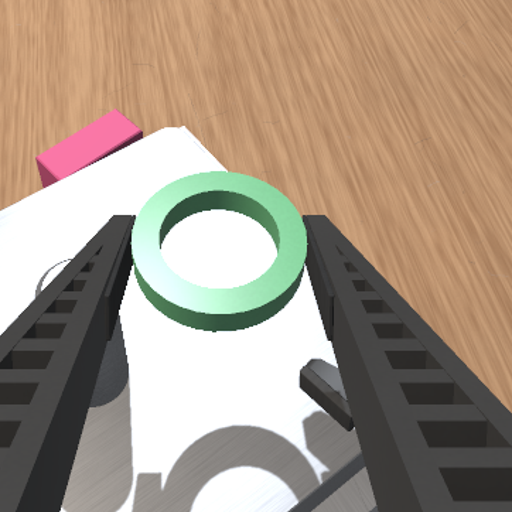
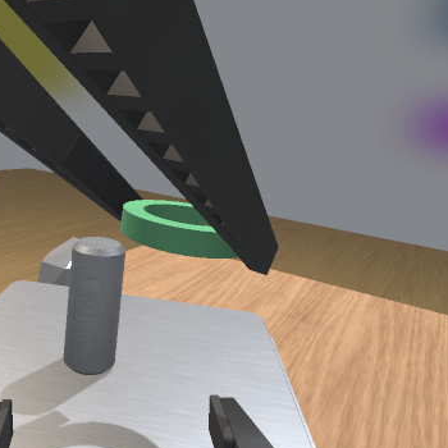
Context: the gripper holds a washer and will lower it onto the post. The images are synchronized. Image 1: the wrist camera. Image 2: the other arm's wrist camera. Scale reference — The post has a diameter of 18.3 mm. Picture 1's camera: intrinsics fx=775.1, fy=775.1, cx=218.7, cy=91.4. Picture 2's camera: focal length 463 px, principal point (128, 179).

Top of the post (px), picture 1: (73, 286)
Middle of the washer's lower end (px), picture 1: (218, 256)
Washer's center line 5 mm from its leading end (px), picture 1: (219, 242)
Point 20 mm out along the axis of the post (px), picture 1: (60, 234)
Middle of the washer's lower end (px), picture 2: (184, 237)
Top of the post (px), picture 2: (99, 242)
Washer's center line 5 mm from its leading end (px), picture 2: (187, 220)
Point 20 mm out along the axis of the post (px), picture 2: (104, 185)
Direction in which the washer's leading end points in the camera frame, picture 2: [-0.13, 0.98, 0.14]
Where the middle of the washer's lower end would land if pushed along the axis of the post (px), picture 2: (180, 271)
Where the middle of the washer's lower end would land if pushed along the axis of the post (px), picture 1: (219, 281)
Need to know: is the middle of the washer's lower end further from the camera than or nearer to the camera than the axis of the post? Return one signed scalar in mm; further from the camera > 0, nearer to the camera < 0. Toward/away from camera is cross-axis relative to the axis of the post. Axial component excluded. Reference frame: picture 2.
-20.6
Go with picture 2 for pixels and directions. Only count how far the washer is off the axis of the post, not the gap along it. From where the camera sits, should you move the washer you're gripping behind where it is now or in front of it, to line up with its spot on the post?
Behind
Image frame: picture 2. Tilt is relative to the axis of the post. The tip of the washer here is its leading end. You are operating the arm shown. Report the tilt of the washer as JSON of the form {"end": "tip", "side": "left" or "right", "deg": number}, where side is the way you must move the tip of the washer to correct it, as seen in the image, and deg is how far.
{"end": "tip", "side": "right", "deg": 2.0}
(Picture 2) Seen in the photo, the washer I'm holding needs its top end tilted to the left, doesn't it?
Yes
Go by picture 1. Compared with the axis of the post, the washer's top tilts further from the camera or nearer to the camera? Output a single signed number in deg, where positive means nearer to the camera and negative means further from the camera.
-1.3
